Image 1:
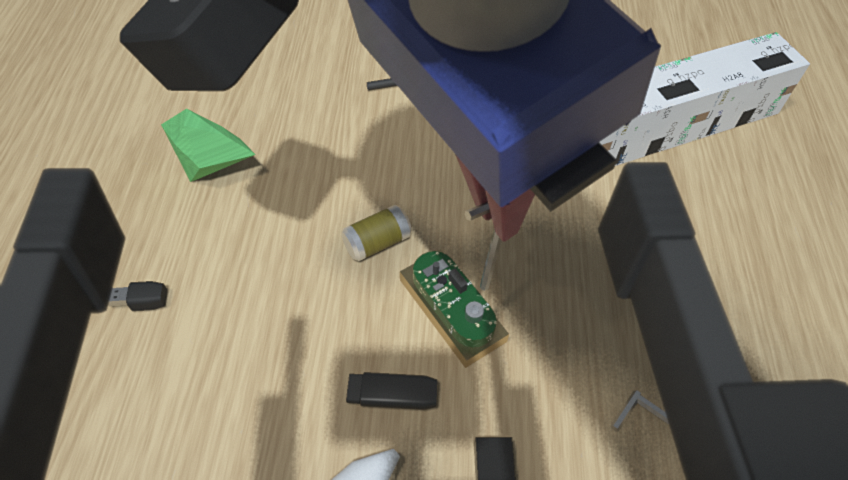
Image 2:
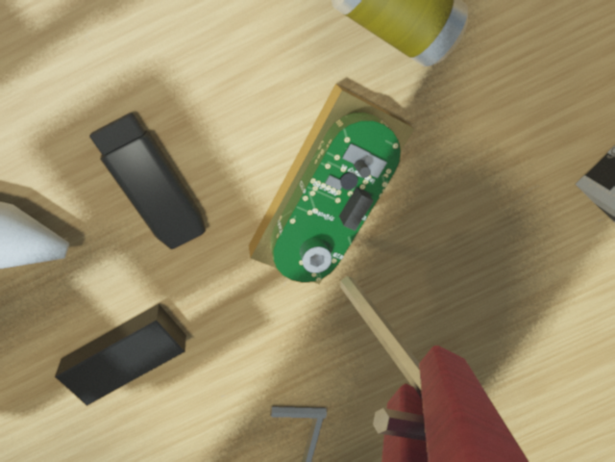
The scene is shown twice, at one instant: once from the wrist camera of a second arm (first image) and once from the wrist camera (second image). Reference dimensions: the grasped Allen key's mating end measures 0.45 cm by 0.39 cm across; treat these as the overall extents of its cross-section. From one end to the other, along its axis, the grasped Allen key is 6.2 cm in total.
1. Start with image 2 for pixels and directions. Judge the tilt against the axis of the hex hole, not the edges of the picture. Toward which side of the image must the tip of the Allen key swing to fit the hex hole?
Right

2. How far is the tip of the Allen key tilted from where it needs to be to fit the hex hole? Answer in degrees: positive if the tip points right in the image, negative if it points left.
-9°

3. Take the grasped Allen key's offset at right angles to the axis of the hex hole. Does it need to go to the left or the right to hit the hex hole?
left

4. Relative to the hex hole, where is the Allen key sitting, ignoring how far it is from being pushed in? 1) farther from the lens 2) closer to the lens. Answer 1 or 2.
1
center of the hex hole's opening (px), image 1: (474,309)
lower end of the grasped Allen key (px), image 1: (484,287)
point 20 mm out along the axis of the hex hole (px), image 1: (478,289)
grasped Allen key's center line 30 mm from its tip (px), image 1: (494,245)
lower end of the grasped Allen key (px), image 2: (346,282)
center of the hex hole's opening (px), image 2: (317,260)
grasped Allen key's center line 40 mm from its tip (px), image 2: (413,371)
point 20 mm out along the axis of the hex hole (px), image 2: (329,296)
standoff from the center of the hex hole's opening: 12.4 mm
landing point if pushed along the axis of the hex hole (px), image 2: (337,260)
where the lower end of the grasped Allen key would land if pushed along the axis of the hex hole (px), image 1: (481,300)
